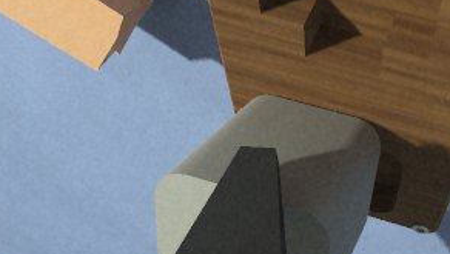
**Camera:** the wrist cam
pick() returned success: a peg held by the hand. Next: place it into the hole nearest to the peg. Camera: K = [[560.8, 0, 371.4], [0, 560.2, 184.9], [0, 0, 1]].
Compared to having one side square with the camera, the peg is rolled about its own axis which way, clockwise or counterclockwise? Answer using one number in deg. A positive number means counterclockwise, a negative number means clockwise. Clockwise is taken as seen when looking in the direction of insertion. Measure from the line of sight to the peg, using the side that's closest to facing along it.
+24

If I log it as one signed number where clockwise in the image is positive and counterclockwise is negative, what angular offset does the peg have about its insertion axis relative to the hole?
-2°

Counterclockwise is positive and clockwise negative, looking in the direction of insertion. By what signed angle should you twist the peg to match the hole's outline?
-2°

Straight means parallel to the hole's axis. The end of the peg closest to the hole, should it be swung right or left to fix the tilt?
It should be swung left.

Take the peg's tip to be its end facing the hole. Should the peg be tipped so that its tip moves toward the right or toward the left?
Its tip should move toward the left.
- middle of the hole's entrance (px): x=338, y=172
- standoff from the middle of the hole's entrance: 10 mm
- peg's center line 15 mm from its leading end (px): x=286, y=197

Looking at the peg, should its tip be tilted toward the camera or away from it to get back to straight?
toward

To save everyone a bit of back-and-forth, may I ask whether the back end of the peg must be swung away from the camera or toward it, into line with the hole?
Away
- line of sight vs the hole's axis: 61 degrees
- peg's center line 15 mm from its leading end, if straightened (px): x=287, y=216
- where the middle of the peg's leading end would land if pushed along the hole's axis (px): x=319, y=139

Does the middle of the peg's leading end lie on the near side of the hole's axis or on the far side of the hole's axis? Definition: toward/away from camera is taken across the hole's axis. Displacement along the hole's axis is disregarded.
near side

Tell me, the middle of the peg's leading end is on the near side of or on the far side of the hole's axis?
near side
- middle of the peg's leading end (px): x=307, y=168
